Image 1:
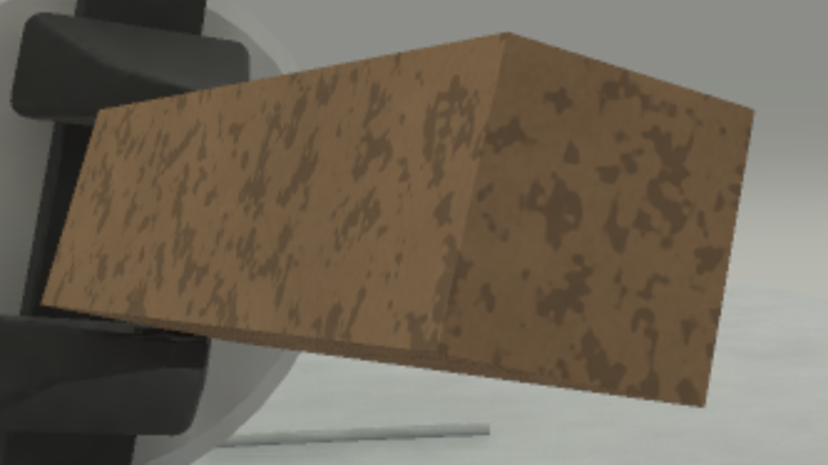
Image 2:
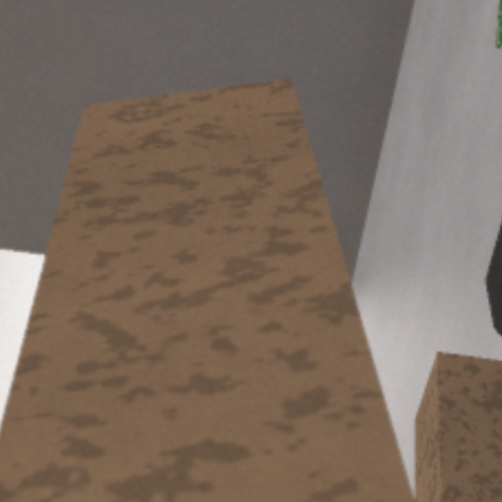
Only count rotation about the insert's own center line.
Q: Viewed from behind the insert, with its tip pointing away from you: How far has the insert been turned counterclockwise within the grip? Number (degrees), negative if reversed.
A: 7.2

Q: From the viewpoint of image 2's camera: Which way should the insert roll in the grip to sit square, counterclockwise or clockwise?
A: clockwise

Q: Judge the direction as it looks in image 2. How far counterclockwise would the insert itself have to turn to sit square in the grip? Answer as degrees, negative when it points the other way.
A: -7.2

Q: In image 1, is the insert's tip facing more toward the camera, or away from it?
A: toward

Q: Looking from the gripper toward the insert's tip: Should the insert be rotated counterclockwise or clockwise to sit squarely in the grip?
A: clockwise
